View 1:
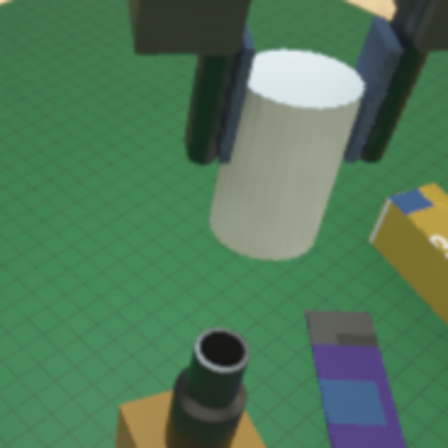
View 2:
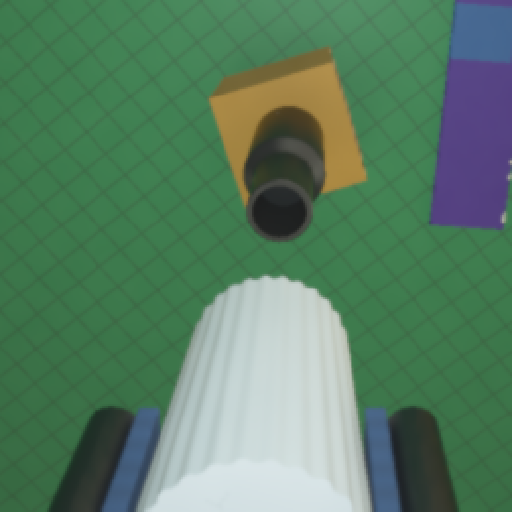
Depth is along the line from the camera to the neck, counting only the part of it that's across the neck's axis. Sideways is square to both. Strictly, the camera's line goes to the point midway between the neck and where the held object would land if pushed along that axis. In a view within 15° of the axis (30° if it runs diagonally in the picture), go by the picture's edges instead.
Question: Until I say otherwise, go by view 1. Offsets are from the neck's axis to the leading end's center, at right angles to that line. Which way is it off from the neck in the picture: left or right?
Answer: Right

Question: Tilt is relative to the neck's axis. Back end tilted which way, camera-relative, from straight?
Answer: Away from the camera.

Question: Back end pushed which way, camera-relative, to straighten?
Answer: Toward the camera.

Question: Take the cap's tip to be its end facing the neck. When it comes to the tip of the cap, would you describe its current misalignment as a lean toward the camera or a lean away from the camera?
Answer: Toward
